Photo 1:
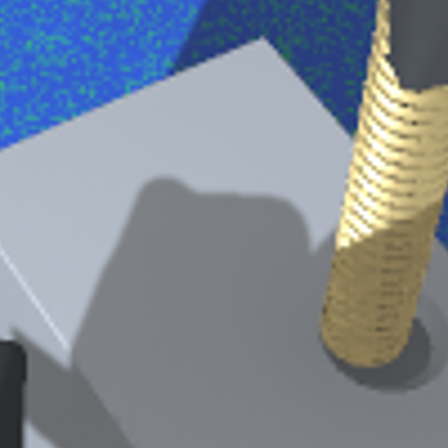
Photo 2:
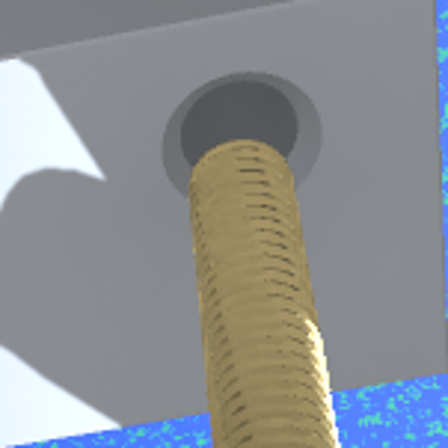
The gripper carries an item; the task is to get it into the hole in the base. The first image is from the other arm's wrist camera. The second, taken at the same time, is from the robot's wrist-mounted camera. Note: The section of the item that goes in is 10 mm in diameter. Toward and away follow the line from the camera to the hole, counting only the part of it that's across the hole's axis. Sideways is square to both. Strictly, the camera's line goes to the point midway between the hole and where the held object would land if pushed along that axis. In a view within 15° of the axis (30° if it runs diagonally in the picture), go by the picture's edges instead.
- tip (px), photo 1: [363, 332]
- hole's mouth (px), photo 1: [386, 333]
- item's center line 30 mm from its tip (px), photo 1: [405, 146]
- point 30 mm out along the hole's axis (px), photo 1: [440, 164]
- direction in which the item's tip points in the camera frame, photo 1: [0.00, 0.55, 0.83]
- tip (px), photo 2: [239, 182]
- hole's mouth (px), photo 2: [241, 144]
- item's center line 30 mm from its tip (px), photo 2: [265, 375]
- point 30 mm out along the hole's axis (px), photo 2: [290, 332]
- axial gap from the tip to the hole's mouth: 1.7 mm
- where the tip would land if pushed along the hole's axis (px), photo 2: [237, 172]
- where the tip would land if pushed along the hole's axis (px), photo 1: [360, 340]
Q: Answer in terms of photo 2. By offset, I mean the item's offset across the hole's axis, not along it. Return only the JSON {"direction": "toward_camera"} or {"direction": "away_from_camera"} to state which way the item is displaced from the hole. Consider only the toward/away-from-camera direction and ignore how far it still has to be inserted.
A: {"direction": "away_from_camera"}
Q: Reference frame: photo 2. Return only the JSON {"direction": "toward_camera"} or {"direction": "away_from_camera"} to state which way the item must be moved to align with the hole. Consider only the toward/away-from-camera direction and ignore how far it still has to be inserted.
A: {"direction": "toward_camera"}
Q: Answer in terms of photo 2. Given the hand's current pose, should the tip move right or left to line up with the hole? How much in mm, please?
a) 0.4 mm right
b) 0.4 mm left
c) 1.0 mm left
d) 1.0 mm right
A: d
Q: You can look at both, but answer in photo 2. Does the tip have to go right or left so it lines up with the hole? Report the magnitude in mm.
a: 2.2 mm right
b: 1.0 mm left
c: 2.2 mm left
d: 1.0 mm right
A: d
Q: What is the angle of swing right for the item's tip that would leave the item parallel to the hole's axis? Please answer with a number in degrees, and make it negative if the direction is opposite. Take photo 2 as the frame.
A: -3
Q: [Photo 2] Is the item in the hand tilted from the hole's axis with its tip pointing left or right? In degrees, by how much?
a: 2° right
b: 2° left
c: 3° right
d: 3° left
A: c
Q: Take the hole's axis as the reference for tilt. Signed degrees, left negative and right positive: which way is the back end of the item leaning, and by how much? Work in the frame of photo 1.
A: -2°
